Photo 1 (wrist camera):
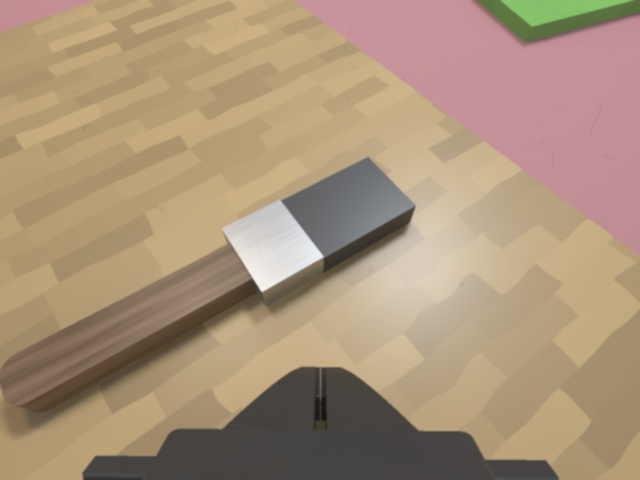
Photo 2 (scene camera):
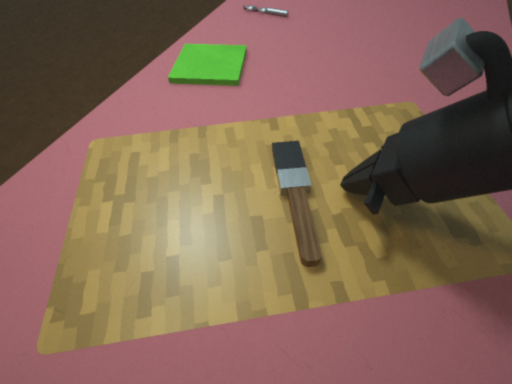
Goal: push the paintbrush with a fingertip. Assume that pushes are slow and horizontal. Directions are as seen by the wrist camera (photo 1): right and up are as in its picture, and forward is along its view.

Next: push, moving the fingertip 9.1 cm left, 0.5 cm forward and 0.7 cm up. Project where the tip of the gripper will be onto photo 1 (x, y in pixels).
(48, 351)

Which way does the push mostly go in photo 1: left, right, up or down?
left

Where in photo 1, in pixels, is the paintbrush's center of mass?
(248, 264)

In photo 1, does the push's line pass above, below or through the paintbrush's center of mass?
Below it

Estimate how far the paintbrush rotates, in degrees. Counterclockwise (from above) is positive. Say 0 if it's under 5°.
-11

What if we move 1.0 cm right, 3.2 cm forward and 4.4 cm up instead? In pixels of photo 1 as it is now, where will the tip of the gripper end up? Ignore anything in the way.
(346, 240)

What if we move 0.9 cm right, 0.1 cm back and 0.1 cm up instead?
(349, 374)

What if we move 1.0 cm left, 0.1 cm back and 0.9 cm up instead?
(291, 352)
